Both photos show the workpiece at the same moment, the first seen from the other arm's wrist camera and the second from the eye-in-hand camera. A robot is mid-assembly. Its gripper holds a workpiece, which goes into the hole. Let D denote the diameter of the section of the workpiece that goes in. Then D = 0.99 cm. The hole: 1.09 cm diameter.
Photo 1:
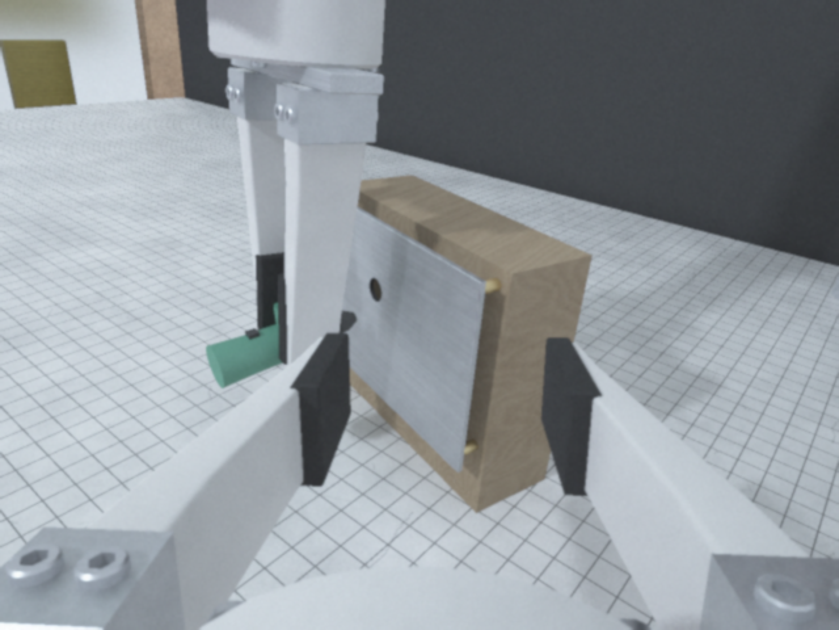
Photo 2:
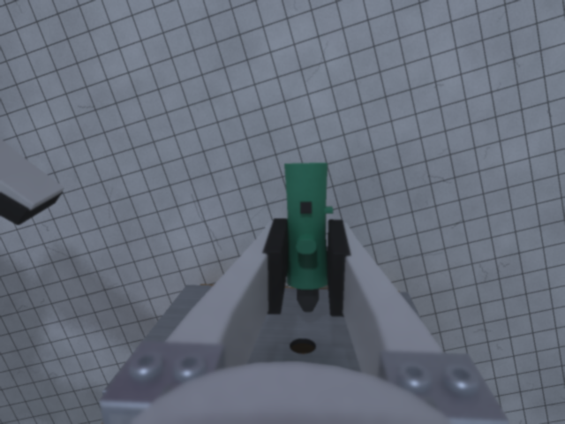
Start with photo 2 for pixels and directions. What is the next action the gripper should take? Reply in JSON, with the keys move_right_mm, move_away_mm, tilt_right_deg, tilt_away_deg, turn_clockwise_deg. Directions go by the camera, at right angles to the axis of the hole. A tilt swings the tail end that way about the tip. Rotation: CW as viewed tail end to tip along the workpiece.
{"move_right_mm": -2.1, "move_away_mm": -12.3, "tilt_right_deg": 1, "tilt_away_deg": -6, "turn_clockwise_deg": 0}
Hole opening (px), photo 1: (375, 289)
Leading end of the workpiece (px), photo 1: (354, 317)
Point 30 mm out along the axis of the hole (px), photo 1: (314, 303)
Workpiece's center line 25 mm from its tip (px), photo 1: (304, 334)
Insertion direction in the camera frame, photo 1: [0.82, -0.21, 0.53]
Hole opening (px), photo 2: (302, 345)
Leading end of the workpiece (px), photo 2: (307, 310)
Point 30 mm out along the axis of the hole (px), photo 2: (303, 279)
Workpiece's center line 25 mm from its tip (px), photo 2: (307, 255)
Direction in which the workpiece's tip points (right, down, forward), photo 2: [0.02, 0.99, 0.14]
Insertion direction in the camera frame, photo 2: [0.00, 0.97, 0.24]
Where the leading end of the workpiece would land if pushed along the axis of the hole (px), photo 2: (307, 329)
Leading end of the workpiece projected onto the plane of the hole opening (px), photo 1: (372, 312)
